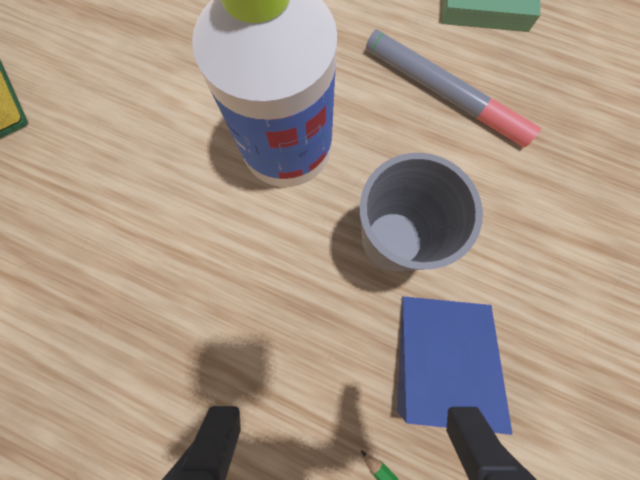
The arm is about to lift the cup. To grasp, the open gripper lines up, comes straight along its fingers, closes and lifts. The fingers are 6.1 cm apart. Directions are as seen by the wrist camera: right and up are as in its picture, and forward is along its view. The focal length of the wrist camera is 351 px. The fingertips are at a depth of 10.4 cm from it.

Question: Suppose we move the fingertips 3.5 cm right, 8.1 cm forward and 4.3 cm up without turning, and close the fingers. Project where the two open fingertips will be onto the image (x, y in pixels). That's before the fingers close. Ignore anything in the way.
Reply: (340, 258) and (456, 258)

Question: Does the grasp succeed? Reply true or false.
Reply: false

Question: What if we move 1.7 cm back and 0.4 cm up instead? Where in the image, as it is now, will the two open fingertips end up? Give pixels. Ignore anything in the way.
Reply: (225, 436) and (470, 437)

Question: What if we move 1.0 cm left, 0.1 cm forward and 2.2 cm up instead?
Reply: (206, 346) and (410, 346)

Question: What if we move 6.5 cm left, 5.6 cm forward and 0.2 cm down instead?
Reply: (125, 360) and (258, 360)

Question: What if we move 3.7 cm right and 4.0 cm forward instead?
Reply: (353, 369) and (502, 369)
